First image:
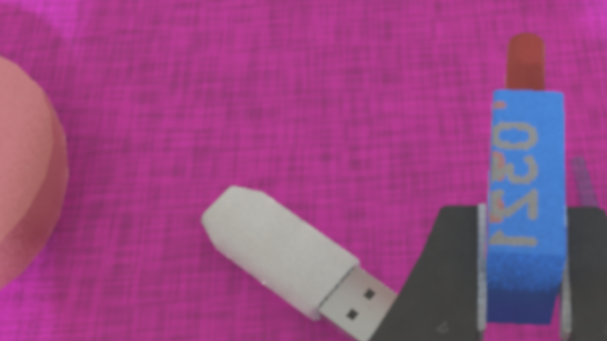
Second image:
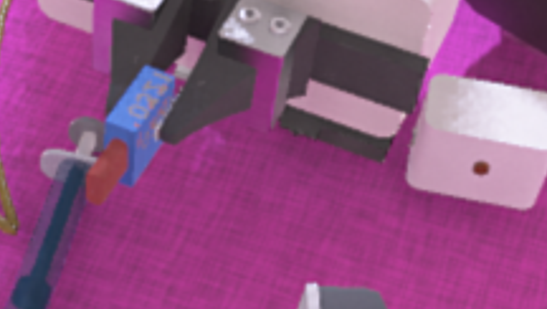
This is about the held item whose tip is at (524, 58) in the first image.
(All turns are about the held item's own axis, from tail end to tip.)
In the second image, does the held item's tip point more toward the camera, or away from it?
toward
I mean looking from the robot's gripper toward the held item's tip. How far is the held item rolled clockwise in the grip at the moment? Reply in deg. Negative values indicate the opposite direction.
0
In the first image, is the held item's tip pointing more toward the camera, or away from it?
away
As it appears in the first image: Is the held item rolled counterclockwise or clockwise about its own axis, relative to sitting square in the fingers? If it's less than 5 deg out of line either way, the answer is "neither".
neither
